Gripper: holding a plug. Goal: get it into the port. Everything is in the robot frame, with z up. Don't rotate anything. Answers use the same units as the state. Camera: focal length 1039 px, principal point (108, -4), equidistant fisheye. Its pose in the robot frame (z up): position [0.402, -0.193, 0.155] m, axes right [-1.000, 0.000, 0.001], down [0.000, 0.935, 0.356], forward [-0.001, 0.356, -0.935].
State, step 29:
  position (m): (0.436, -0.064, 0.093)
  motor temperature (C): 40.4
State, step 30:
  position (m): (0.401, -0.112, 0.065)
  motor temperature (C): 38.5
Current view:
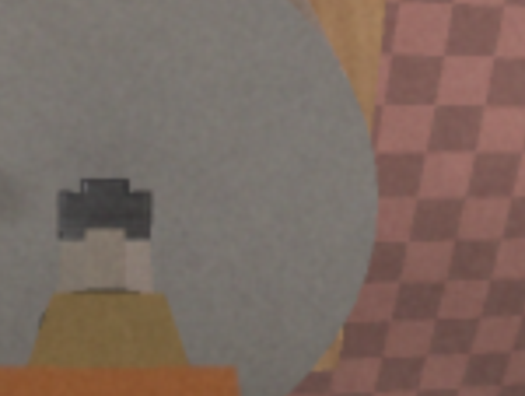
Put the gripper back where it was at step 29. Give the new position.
(0.436, -0.064, 0.093)

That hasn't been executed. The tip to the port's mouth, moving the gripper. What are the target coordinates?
(0.401, -0.112, 0.054)
